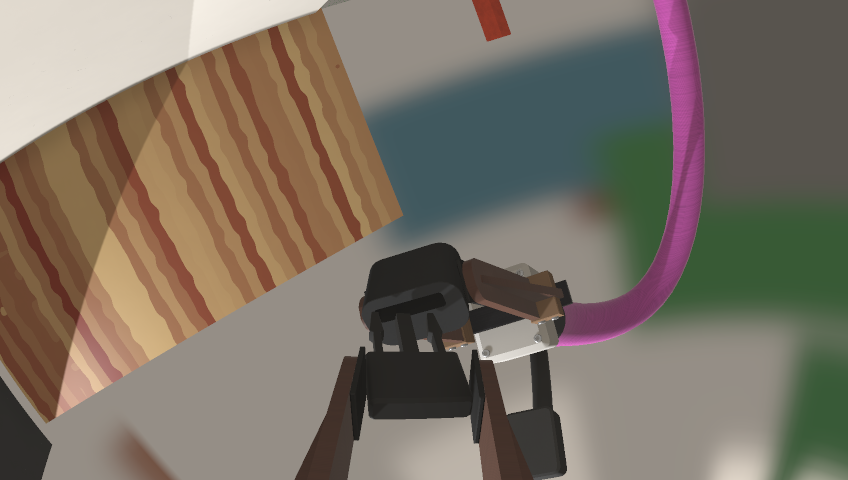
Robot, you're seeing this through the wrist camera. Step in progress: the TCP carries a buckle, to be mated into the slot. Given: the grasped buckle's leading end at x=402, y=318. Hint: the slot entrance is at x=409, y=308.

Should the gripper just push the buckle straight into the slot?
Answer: No. Tilt the buckle's rear end 9° left and 9° farther from the camera, pivoting on its tip. Roll it 28° counterclockwise, as seen from its rear end. Shift the buckle 2.4 mm right and 1.2 mm closer to the camera. Then guide it straight in.
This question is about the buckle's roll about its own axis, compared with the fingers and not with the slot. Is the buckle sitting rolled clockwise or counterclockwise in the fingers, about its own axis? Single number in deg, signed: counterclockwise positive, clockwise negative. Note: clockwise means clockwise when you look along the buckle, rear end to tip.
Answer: -5
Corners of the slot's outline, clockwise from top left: x=373, y=310, x=441, y=291, x=447, y=305, x=380, y=323
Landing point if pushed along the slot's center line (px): x=402, y=310
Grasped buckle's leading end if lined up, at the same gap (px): x=409, y=316
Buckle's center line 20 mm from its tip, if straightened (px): x=398, y=359
